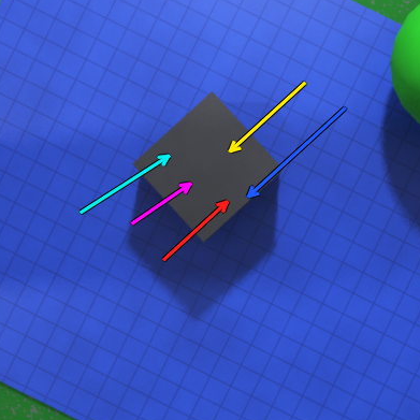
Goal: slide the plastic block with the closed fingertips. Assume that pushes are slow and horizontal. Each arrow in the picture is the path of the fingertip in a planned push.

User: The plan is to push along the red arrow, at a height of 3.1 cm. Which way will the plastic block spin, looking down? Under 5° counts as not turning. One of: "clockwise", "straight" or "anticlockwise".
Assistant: anticlockwise
